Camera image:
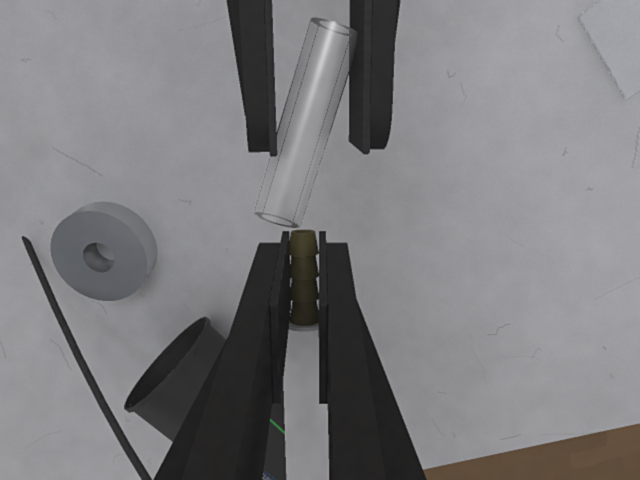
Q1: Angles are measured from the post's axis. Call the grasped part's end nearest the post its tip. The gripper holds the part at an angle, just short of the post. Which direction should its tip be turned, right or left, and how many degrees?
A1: Right, 18 degrees
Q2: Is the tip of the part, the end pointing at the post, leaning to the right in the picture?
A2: No
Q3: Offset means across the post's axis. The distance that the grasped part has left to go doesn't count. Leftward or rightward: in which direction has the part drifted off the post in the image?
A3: Leftward
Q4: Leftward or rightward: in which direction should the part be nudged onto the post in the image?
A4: Rightward
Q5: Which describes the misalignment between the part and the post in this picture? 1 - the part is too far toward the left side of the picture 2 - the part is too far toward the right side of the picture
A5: 1
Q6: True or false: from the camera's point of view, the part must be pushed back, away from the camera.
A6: False
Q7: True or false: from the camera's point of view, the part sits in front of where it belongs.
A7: False
